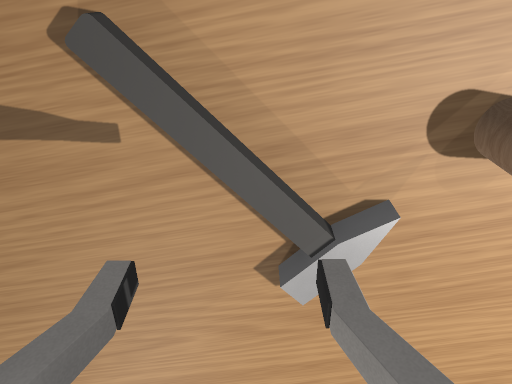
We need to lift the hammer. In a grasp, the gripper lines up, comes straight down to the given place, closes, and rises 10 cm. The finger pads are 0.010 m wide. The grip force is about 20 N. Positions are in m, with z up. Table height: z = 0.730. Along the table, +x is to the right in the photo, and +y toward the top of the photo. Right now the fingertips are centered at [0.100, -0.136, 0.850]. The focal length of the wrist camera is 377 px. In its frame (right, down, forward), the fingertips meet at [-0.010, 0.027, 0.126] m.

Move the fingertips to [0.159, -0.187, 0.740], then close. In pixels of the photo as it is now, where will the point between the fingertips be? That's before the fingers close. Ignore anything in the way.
[332, 222]

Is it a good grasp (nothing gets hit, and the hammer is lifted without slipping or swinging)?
No

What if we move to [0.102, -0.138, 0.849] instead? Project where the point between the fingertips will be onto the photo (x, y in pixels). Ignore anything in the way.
[234, 274]

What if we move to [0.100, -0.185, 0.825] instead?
[234, 322]
